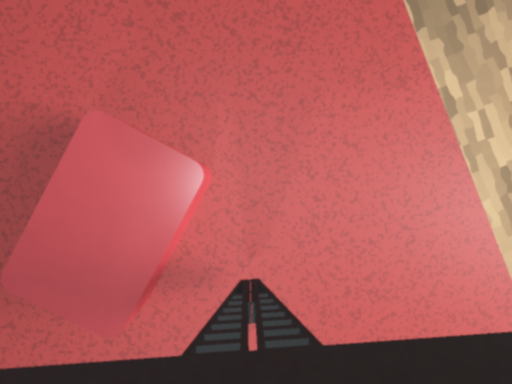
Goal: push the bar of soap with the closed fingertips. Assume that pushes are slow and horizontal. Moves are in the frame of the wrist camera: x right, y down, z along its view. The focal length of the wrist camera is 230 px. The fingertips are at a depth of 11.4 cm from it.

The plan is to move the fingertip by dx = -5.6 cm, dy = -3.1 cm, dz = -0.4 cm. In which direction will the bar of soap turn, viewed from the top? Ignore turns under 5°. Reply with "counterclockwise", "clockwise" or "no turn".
no turn

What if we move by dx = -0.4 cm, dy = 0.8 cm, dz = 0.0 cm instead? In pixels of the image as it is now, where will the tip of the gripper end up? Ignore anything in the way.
[242, 304]

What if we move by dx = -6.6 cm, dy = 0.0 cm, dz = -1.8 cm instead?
[92, 305]
